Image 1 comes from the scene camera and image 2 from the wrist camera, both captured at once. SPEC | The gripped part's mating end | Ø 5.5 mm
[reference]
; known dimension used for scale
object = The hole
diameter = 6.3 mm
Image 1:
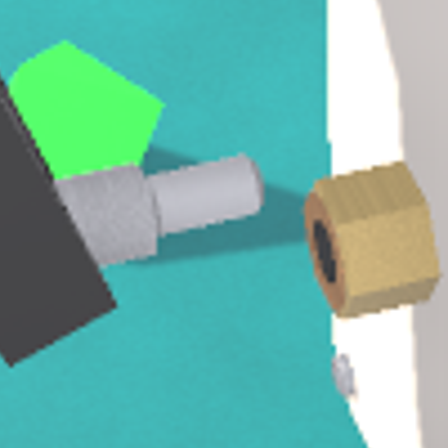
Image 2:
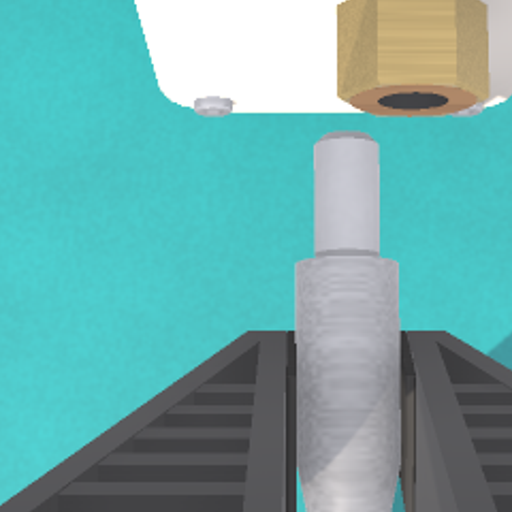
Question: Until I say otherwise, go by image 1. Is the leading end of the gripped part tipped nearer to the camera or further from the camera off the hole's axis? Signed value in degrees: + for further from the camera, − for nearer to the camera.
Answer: 0.0
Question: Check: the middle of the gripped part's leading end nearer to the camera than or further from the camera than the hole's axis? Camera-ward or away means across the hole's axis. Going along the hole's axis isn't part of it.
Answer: Further
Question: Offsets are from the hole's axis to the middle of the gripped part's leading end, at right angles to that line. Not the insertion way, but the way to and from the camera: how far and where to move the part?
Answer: 1.3 mm closer to the camera
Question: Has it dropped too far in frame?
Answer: No
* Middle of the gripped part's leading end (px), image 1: [258, 182]
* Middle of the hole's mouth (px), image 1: [325, 251]
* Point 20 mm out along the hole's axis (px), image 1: [115, 300]
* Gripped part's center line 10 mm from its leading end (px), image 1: [153, 205]
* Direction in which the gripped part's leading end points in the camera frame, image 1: [0.94, -0.22, 0.27]
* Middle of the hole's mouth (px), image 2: [413, 100]
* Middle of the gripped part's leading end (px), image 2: [346, 135]
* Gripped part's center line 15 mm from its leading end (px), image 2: [347, 312]
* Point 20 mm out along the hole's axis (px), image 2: [416, 327]
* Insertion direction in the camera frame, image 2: [0.00, -0.97, 0.24]
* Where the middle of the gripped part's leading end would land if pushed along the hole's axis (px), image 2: [346, 86]
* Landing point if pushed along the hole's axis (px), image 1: [303, 171]
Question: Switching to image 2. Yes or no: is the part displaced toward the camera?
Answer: Yes
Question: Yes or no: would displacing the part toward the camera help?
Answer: No
